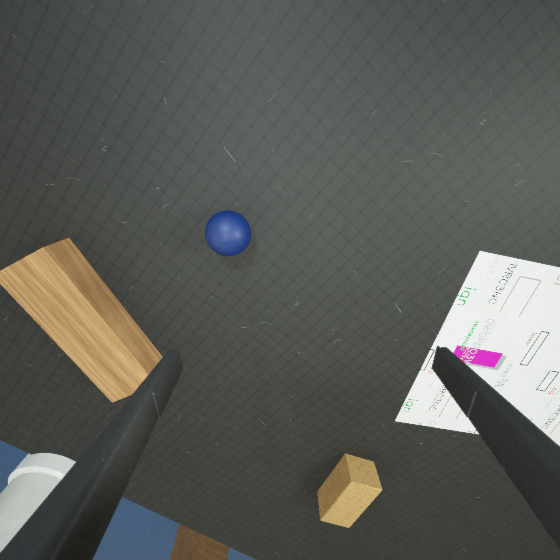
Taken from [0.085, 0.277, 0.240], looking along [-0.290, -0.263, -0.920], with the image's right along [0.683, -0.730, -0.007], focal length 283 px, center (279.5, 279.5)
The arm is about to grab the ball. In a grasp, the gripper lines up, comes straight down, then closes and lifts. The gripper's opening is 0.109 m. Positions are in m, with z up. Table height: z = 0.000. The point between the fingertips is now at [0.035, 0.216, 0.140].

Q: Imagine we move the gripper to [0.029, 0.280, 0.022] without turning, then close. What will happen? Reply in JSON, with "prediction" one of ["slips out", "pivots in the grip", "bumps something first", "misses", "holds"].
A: {"prediction": "slips out"}

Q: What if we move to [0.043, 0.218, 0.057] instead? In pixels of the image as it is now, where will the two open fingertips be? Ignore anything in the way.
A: [224, 271] and [382, 270]

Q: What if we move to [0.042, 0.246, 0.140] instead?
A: [130, 304] and [405, 302]
